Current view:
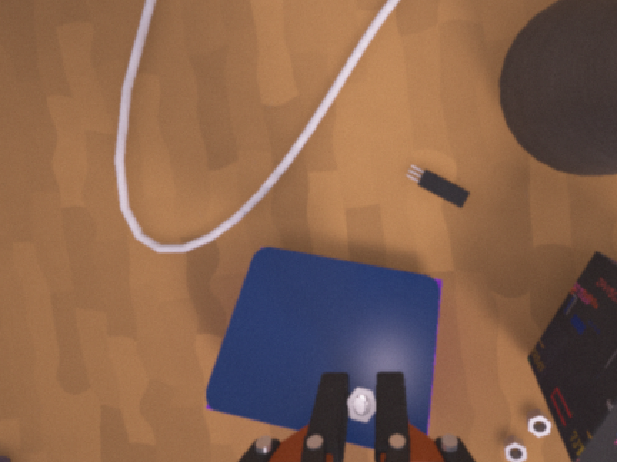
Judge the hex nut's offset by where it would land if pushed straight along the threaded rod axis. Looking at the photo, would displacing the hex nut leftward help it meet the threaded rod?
Yes
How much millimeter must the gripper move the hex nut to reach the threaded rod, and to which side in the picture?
1.7 mm to the left
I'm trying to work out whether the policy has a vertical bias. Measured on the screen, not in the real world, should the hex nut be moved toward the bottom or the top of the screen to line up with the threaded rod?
Bottom
